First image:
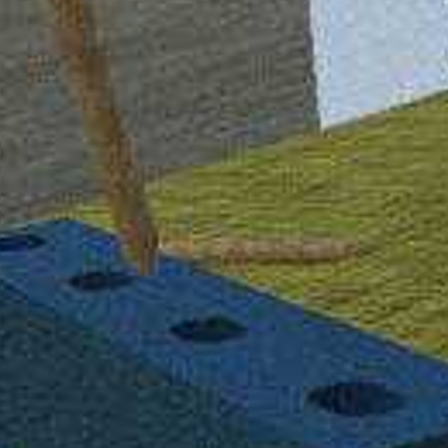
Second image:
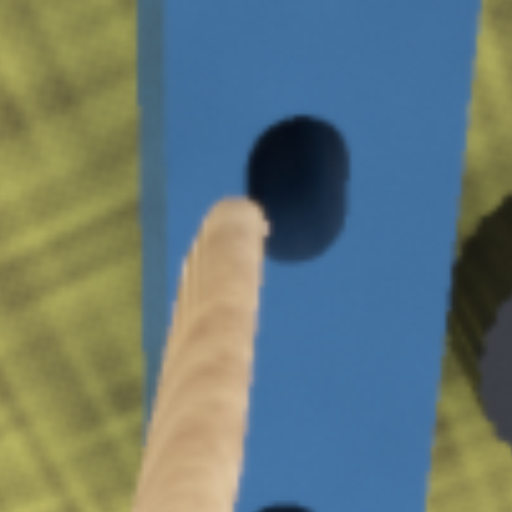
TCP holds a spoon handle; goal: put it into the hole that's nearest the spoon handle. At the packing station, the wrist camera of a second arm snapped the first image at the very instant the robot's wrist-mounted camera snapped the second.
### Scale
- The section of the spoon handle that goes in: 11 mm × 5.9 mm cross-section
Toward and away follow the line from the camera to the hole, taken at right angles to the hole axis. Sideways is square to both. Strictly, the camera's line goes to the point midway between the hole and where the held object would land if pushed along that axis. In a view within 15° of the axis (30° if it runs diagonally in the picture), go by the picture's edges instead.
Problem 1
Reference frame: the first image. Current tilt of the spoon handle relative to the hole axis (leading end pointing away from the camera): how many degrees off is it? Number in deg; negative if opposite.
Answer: 1

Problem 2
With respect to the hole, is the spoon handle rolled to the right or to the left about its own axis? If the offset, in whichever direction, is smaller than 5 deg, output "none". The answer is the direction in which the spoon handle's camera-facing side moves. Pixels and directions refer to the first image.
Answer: Left

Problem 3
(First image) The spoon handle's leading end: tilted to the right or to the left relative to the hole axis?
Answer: Right

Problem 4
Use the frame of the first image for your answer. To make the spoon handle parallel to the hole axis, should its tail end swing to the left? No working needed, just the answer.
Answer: No

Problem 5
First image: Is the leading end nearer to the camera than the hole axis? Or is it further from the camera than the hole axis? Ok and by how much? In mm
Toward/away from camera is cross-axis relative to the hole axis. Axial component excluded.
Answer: 3.0 mm nearer

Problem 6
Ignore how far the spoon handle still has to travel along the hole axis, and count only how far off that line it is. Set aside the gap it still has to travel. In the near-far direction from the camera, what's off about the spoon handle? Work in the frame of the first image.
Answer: It's too near the camera.
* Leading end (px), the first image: (147, 267)
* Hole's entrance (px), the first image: (208, 330)
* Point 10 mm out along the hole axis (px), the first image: (201, 270)
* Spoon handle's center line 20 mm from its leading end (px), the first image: (111, 146)
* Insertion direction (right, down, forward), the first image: [0.12, 0.94, 0.31]
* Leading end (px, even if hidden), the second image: (225, 235)
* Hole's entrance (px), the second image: (296, 191)
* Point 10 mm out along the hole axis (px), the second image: (310, 227)
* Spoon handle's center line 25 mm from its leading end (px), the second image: (210, 335)
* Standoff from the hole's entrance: 12.1 mm
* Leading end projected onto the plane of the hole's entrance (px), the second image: (213, 191)
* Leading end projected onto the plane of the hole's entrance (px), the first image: (157, 341)

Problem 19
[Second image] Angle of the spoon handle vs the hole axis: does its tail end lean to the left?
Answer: Yes
